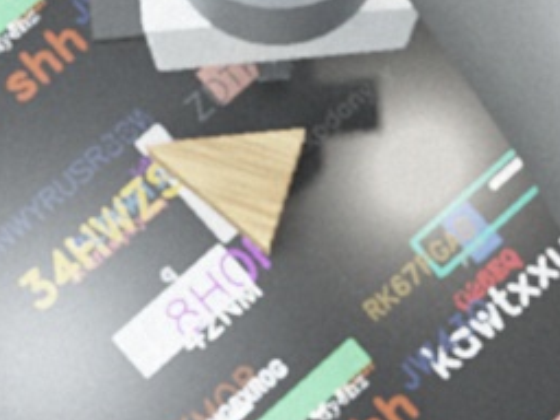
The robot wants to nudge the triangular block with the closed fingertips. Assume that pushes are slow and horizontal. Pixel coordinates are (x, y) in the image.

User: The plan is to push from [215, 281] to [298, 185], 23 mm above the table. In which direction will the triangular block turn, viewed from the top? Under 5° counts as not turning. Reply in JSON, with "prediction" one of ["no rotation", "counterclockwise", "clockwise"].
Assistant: {"prediction": "counterclockwise"}
